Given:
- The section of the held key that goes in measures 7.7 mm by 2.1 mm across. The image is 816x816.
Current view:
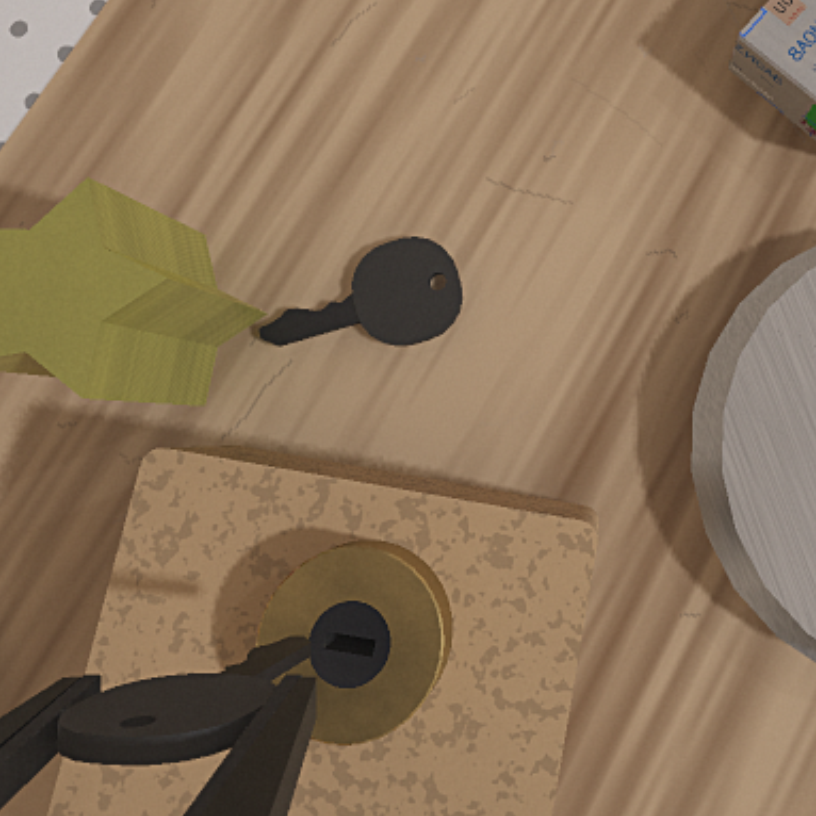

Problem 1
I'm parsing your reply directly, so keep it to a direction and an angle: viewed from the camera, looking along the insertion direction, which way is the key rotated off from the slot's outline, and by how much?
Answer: counterclockwise 10°
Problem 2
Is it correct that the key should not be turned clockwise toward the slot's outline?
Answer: No
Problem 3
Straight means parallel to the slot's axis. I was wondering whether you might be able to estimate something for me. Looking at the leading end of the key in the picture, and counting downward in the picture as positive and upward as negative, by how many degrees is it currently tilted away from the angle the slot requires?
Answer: -4°
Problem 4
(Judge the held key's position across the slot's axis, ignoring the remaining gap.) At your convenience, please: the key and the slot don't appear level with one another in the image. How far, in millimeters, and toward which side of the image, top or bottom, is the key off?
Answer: Toward the top, 2 mm
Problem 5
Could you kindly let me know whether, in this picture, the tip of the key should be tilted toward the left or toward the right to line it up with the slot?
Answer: The tip should be tilted toward the left.
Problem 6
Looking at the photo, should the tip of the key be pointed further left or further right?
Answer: It should be pointed further left.
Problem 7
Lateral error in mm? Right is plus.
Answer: -6 mm
